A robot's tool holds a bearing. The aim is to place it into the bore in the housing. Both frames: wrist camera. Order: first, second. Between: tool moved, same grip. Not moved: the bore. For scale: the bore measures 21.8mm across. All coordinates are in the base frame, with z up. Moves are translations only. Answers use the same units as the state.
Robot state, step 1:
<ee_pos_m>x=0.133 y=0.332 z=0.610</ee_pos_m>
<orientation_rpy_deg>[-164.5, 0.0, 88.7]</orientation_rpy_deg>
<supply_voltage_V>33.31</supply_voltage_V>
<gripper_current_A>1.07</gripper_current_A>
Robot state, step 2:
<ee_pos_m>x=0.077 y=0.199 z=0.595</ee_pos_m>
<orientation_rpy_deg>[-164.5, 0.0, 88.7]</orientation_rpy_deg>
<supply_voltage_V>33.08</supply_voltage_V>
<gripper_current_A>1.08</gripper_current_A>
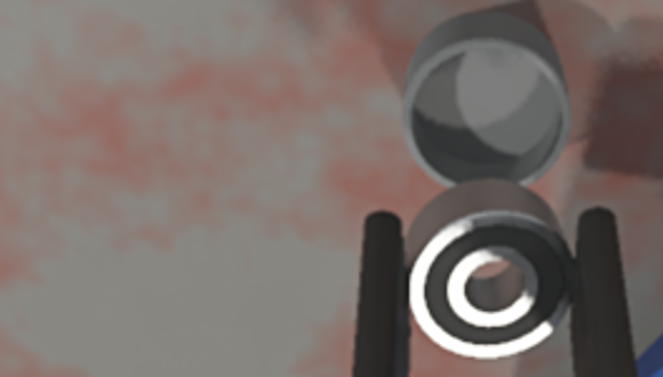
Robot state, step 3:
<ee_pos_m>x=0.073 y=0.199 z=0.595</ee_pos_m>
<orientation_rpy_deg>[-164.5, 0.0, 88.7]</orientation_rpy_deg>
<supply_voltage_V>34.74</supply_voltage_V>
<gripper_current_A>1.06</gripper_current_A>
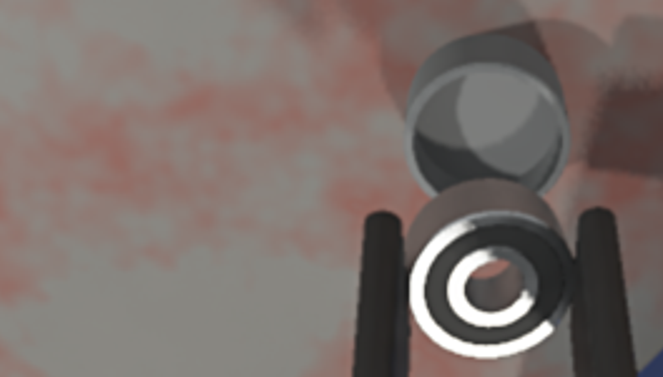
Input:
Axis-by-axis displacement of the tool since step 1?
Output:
x=-0.060 y=-0.133 z=-0.015
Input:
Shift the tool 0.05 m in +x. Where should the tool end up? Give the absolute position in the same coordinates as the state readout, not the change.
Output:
x=0.123 y=0.199 z=0.595
